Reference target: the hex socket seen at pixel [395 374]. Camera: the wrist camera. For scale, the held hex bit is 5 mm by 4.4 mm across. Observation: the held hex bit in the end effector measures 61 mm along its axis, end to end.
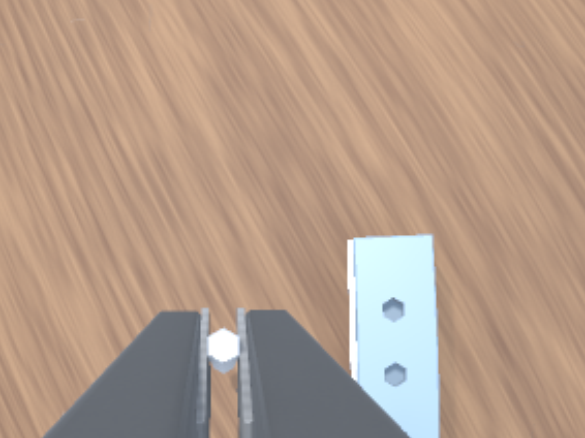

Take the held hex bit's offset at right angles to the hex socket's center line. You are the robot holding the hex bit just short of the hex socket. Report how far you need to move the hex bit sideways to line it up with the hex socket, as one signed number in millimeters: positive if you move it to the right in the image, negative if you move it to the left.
+38 mm

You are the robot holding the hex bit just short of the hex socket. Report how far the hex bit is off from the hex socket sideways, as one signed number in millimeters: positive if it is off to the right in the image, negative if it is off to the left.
-38 mm

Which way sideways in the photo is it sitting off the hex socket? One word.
left

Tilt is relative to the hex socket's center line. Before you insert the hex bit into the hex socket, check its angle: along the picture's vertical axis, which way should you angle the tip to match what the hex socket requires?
Up

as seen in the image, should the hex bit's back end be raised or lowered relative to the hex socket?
it should be lowered.

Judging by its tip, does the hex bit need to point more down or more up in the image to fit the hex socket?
up

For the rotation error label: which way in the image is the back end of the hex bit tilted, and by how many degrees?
Right, 10°

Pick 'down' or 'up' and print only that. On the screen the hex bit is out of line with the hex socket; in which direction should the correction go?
down
